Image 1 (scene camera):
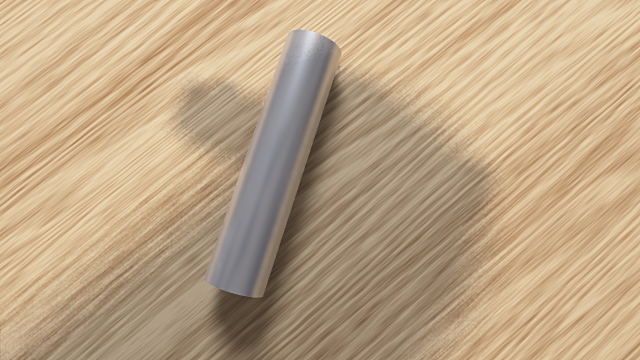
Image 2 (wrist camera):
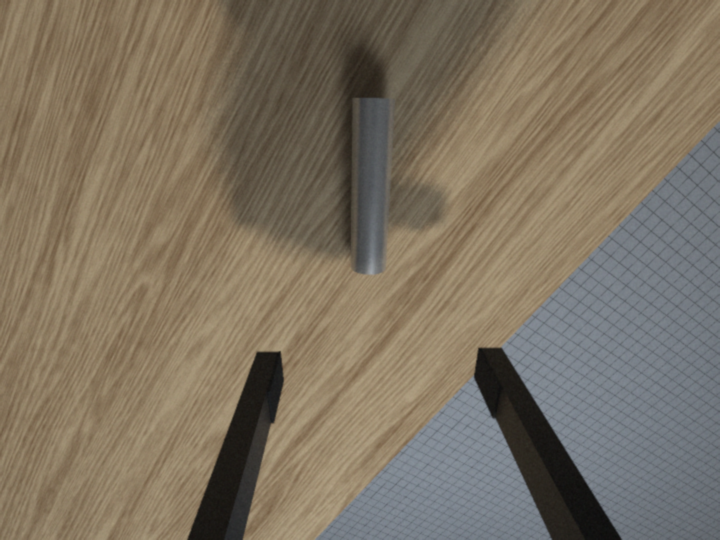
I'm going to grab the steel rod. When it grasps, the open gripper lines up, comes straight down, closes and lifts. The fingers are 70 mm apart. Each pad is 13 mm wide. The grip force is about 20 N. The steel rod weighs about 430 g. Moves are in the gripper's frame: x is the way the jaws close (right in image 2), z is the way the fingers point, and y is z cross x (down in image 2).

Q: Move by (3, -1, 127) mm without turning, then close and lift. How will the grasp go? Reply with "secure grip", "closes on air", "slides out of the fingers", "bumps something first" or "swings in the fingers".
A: slides out of the fingers

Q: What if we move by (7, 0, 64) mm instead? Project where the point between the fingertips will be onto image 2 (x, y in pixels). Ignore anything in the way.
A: (383, 285)

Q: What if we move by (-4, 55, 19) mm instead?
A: (366, 433)
